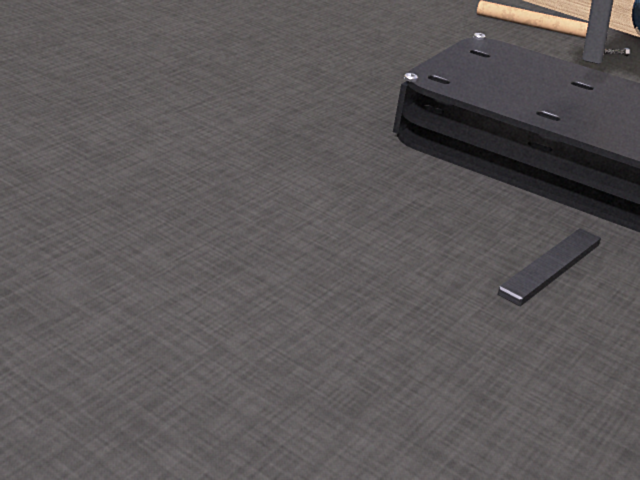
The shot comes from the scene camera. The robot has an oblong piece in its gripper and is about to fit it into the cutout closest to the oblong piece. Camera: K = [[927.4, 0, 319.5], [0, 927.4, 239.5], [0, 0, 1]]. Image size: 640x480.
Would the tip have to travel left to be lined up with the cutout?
Yes

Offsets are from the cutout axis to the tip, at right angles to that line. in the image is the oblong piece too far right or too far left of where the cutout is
too far right

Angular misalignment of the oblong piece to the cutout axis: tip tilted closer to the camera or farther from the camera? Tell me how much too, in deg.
8 deg farther

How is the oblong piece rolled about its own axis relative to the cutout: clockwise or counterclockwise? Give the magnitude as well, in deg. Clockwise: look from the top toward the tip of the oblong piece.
0 deg

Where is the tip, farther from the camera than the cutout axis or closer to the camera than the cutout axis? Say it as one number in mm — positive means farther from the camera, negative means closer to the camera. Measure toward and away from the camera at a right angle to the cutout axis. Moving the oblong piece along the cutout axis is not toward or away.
-2.1

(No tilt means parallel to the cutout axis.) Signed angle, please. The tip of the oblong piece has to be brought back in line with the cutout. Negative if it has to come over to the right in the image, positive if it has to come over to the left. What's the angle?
6°
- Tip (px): (592, 61)
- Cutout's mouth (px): (582, 85)
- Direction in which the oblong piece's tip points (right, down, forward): [0.02, 0.80, 0.60]
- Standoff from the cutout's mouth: 13.8 mm
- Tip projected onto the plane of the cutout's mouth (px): (584, 87)
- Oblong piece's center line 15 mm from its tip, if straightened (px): (600, 31)
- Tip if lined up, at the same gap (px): (589, 59)
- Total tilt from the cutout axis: 9 deg
